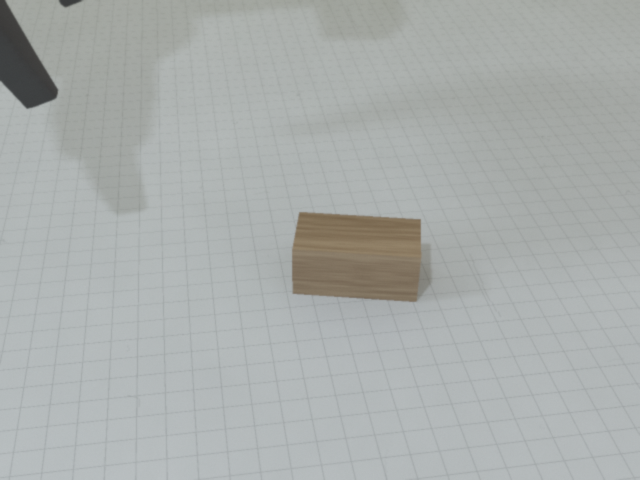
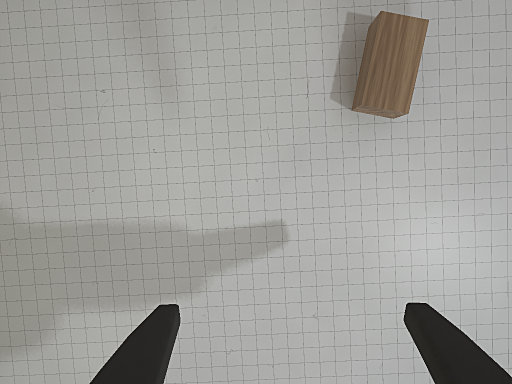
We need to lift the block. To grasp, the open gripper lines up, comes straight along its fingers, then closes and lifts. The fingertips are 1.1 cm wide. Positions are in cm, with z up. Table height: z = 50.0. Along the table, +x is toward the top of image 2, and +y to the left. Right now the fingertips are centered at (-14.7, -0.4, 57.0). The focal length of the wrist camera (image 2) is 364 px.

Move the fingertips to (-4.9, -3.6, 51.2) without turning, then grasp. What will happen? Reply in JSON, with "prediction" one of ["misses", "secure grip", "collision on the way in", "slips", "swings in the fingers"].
{"prediction": "secure grip"}

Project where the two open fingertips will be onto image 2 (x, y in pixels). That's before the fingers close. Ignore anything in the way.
(266, 74) and (427, 71)

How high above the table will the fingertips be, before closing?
1.2 cm
